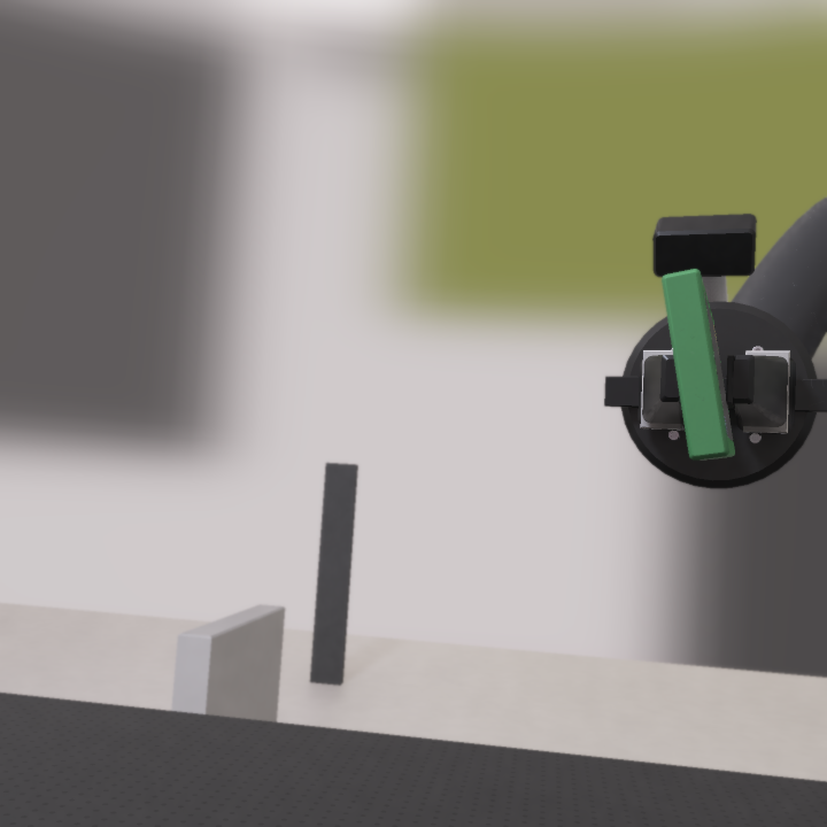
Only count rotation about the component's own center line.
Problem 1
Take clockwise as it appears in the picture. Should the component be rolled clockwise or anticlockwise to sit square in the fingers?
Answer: clockwise
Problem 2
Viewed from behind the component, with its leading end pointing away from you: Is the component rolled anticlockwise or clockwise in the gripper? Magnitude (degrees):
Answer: 10° clockwise
